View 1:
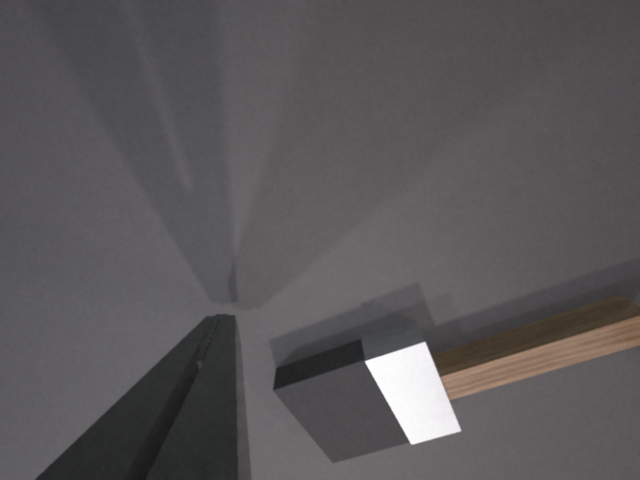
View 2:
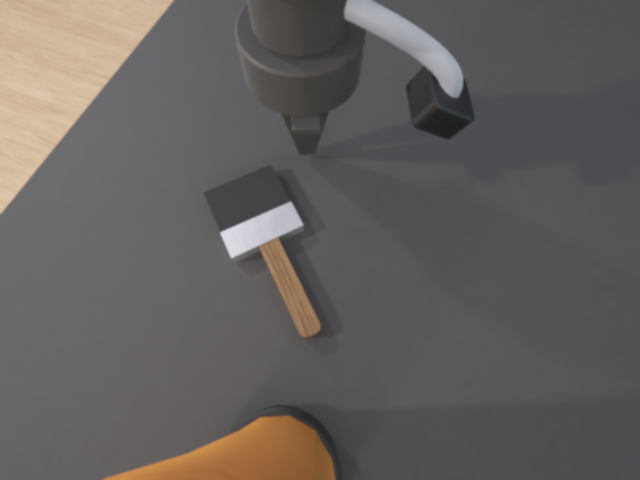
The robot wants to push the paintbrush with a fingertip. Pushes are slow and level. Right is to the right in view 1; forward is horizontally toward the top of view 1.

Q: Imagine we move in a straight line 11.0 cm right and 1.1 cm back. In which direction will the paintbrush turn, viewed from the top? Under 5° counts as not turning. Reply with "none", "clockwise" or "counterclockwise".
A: clockwise
